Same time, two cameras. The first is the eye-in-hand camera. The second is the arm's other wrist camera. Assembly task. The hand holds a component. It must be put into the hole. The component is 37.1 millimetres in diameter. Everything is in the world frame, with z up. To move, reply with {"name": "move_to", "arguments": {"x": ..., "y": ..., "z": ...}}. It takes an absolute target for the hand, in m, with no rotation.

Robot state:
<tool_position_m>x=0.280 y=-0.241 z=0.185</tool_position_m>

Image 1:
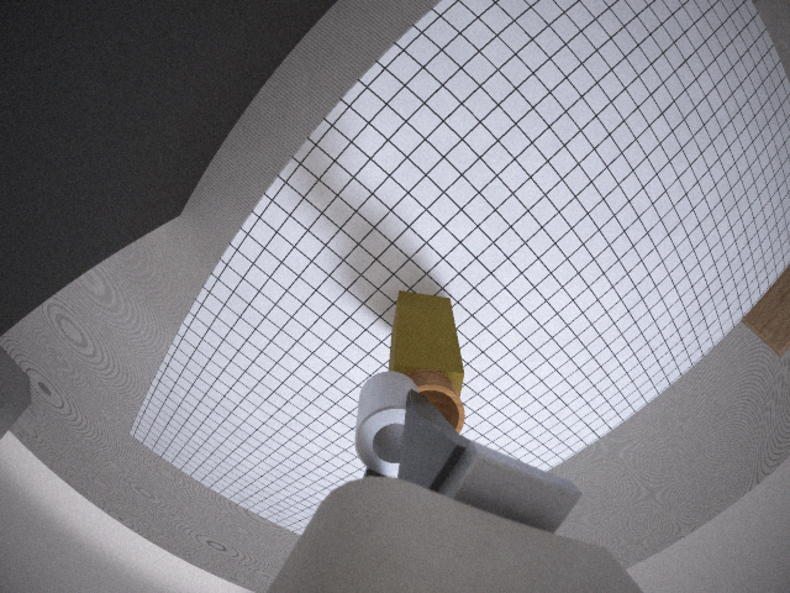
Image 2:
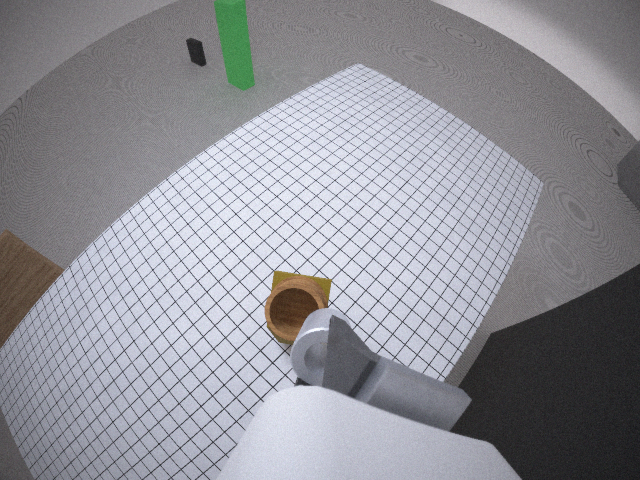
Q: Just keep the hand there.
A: {"name": "move_to", "arguments": {"x": 0.280, "y": -0.241, "z": 0.185}}
